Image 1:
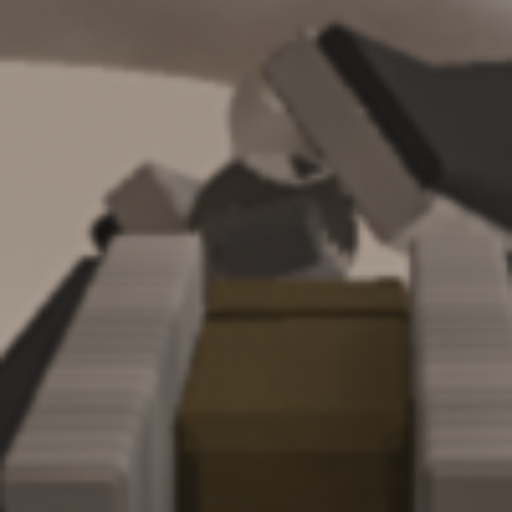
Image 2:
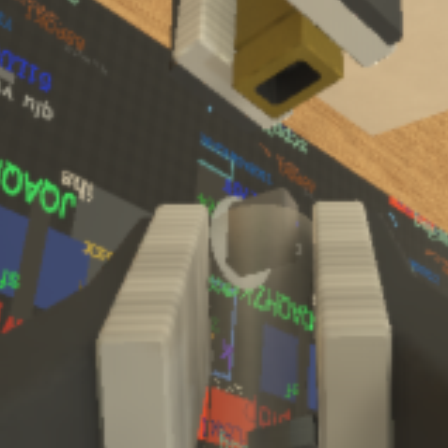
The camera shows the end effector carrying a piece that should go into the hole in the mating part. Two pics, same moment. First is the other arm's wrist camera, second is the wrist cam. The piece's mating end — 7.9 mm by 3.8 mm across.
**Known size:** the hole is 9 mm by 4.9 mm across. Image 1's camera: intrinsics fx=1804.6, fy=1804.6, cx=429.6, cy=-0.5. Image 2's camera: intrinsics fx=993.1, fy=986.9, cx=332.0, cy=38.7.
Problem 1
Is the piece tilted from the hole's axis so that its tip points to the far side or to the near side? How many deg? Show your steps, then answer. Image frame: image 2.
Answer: Tip at (262, 203)
30 mm back along its center line: (257, 430)
If it were straight, that would be at (257, 430)
The difference has a component of 0.0 px to the far side
At about 4.73 px/mm, that's 0.0 / 4.73 = 0.0 mm
Its rear end leans asin(0.0 / 30) = 0° that way
Final answer: 0°

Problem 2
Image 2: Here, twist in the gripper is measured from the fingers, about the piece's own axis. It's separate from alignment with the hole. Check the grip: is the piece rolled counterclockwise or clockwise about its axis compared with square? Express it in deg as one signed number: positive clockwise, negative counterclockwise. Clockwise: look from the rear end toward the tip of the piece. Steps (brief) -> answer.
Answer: Across its tip, its midline runs from (234, 212) to (291, 194)
Square in the fingers, that would run from (231, 204) to (294, 202)
So it's rolled about 23° counterclockwise
Final answer: -23

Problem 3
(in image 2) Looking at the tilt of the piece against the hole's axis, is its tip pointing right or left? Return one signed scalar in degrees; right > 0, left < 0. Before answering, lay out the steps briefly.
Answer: Tip at (262, 203)
30 mm back along its center line: (257, 430)
If it were straight, that would be at (257, 430)
The difference has a component of 0.0 px right
At about 9.74 px/mm, that's 0.0 / 9.74 = 0.0 mm
Its rear end leans asin(0.0 / 30) = 0° that way
Final answer: 0

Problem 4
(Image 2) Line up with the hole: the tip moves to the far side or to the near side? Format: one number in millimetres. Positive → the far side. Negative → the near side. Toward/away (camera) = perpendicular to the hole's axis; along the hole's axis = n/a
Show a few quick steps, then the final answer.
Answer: Image 2: tip at (262, 203), hole at (287, 83)
Image 1: tip at (268, 256), hole at (310, 341)
Let g be the gap along the axis, d the offset away from image 2's camera, and s the offset to the right in image 2
s ≈ -3.1 mm
In image 2 it looks 15.2 mm out along the axis: 0.69 g + 0.72 d + 0.01 s = 15.2
In image 1 it looks -4.0 mm across the axis (right is positive): -0.75 d + 0.66 s = -4.0
Solving: g = 19.4 mm, d = 2.6 mm
Final answer: -2.6

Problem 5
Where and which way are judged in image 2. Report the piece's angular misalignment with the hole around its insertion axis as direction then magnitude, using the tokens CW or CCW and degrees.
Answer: CW 17

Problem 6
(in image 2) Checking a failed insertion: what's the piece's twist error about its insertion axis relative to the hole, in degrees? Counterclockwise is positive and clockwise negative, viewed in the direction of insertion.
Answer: -17°

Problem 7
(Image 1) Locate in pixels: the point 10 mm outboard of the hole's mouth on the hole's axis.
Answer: (315, 293)

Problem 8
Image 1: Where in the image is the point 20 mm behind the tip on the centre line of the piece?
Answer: (281, 187)

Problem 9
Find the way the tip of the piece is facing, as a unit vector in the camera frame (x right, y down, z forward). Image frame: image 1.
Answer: [0.03, 0.17, -0.98]

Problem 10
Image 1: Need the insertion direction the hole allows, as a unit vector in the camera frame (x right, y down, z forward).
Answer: [0.03, 0.17, -0.98]

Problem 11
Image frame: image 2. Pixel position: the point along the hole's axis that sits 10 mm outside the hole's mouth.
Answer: (288, 135)

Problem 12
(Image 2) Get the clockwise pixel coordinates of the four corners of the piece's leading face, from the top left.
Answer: (227, 203), (285, 185), (297, 203), (241, 220)

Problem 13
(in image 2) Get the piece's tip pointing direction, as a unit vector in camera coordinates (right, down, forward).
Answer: [-0.04, -0.66, 0.75]

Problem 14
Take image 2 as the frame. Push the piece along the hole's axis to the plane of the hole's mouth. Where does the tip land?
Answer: (265, 96)

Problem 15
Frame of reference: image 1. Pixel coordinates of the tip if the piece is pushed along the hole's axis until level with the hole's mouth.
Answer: (251, 344)

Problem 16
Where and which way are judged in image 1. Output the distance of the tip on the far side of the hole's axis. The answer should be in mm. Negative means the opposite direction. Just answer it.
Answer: +0.8

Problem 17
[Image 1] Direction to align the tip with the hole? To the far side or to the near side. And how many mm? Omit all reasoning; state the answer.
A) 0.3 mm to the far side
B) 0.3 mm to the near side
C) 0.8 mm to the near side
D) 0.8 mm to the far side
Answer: C
